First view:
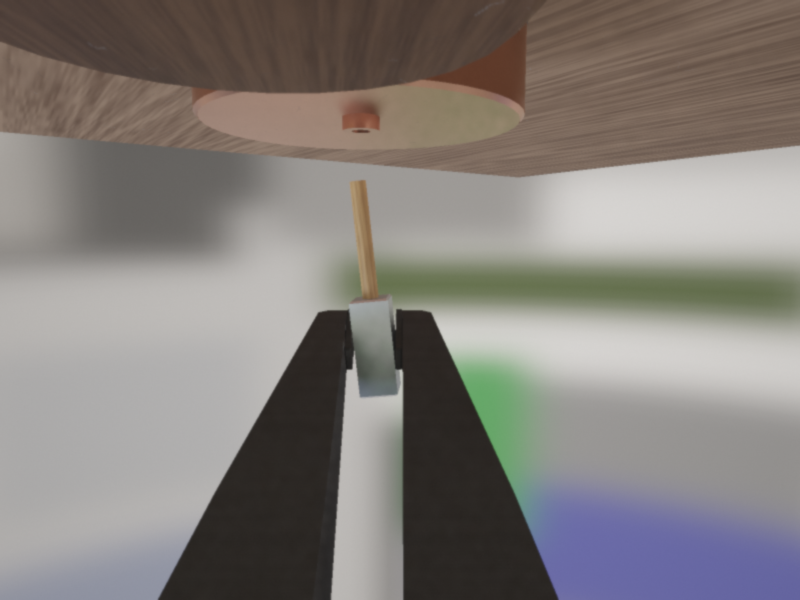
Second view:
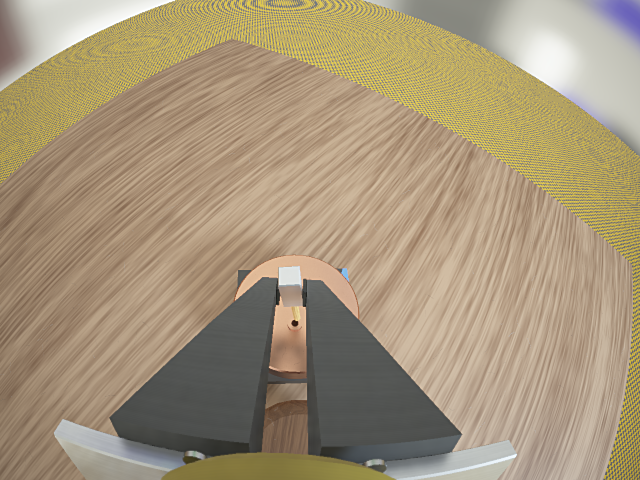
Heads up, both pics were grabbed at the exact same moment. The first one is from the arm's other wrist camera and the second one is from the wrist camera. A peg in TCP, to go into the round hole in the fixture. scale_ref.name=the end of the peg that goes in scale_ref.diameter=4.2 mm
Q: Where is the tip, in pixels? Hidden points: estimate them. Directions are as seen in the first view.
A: (357,181)

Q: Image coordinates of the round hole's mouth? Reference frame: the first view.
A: (361,131)

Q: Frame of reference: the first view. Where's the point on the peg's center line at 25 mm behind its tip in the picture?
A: (368,279)

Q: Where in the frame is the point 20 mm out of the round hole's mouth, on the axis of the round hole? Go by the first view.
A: (361,212)

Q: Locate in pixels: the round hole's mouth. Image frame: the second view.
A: (294,323)

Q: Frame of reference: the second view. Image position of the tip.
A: (297,317)

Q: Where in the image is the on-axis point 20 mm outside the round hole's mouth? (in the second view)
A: (295,312)

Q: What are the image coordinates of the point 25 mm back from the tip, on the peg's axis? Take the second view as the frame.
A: (293,301)

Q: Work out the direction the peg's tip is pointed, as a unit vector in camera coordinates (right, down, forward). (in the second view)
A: [0.01, 0.55, 0.83]

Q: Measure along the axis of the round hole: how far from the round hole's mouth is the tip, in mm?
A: 12.3 mm

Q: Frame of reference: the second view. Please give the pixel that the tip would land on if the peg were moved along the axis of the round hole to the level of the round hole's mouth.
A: (296,323)

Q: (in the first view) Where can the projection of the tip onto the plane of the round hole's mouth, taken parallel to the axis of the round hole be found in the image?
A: (357,131)

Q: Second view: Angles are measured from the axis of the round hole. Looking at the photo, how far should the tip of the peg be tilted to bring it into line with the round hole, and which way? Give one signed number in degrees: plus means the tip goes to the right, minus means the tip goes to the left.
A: -6°

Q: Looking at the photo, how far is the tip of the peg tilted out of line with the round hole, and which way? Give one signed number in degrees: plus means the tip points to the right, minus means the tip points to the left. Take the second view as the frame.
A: 6°

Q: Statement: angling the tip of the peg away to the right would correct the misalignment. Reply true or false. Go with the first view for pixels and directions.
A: true
